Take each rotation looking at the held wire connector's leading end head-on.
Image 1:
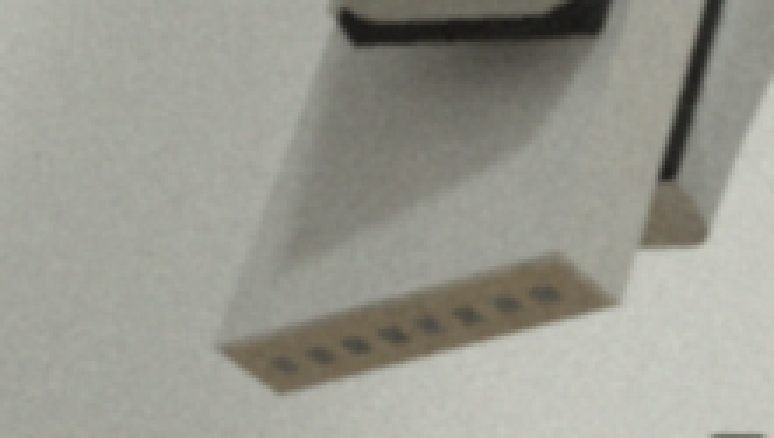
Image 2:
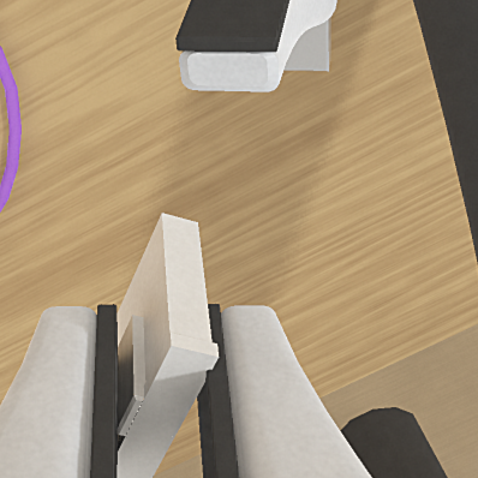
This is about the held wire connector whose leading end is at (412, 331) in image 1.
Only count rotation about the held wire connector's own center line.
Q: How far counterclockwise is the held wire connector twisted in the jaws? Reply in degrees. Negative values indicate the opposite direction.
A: +19
